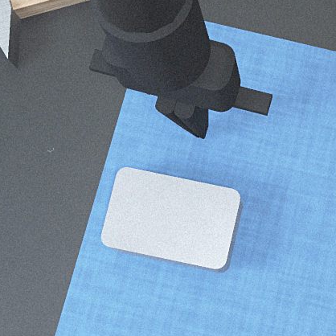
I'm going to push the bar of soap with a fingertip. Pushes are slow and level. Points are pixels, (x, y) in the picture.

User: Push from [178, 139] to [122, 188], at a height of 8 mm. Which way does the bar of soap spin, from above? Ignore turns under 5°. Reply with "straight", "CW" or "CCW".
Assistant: CCW
